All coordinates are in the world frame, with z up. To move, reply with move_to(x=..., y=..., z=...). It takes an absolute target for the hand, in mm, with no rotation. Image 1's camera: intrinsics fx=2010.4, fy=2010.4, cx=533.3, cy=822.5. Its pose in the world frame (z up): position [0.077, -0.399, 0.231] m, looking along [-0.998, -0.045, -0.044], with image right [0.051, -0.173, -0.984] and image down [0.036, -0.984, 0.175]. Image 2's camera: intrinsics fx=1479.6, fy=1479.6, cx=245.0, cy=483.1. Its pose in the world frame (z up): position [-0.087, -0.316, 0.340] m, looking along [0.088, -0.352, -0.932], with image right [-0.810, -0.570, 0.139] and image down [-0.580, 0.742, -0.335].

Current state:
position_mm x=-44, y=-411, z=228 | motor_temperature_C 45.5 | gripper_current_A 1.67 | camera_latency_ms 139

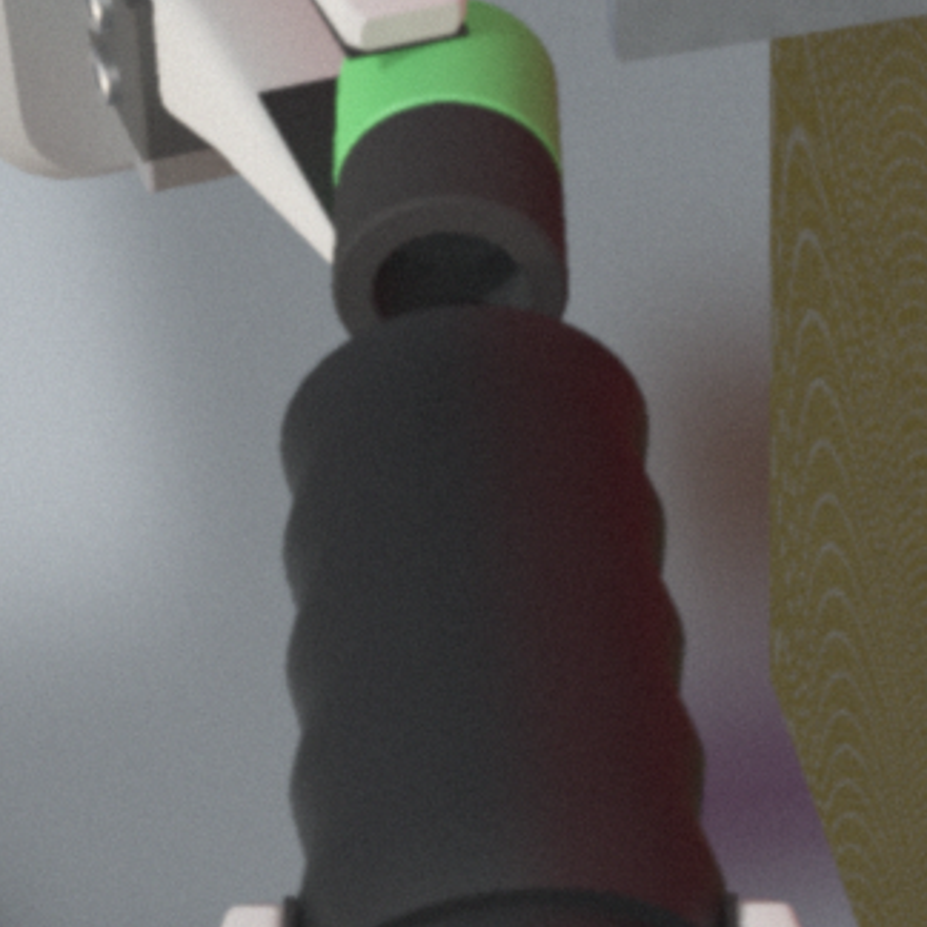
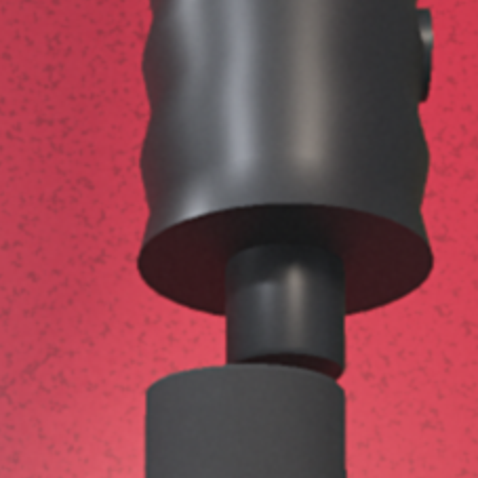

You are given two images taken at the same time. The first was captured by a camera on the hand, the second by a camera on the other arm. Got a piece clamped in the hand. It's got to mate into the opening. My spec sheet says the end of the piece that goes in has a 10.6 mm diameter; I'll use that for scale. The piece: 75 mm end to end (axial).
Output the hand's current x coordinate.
-44 mm
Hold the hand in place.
move_to(x=-44, y=-411, z=228)
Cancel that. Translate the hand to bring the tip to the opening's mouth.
move_to(x=-42, y=-407, z=228)
